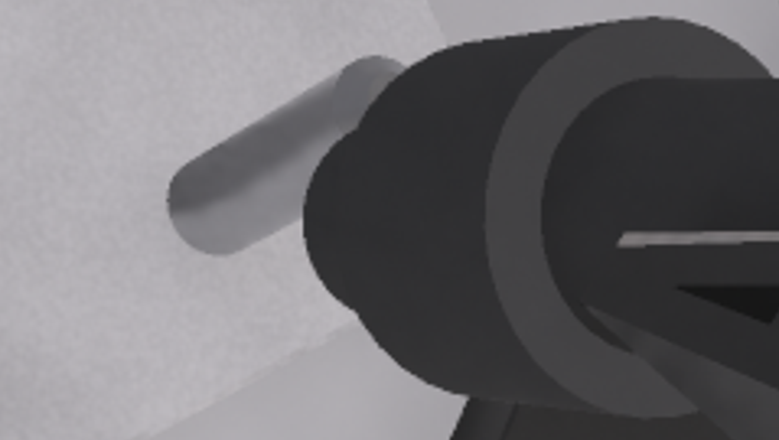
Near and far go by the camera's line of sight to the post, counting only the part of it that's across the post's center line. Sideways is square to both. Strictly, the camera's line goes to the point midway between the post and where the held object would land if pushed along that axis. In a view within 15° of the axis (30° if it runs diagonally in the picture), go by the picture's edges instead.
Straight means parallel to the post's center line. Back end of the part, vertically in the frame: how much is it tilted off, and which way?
11°, down

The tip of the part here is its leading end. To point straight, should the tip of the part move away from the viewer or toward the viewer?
toward

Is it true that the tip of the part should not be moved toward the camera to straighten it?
No

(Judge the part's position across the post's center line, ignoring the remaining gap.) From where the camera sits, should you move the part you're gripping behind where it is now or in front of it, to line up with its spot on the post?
Behind

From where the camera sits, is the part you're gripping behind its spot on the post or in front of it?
In front

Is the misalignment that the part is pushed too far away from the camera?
No

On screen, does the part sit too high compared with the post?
No
